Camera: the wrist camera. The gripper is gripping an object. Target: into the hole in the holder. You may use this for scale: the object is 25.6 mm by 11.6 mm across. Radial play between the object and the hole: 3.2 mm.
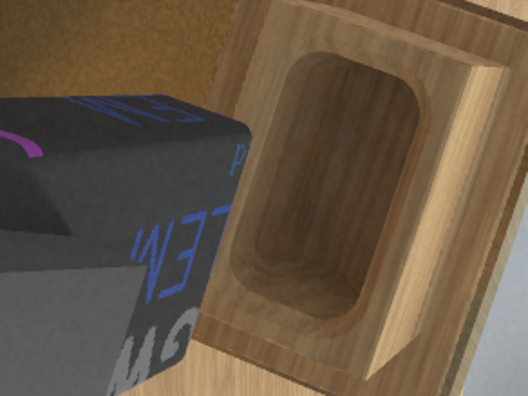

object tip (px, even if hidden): [169, 228]
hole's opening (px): [317, 187]
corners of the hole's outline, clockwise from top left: [291, 39], [425, 88], [342, 335], [212, 281]
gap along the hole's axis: 25.4 mm
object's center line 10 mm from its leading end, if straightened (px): [114, 243]
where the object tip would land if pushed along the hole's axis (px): [271, 201]
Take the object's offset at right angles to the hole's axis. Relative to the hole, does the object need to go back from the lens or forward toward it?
Forward toward the lens, 6.3 mm.
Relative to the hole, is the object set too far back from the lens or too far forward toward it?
Too far back from the lens, 6.3 mm.
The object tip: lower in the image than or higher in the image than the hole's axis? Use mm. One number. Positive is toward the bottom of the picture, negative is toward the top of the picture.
0.2
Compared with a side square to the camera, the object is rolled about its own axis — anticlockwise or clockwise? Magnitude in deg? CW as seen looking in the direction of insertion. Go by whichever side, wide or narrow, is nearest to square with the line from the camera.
34.0 degrees clockwise
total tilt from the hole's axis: 0.3 degrees
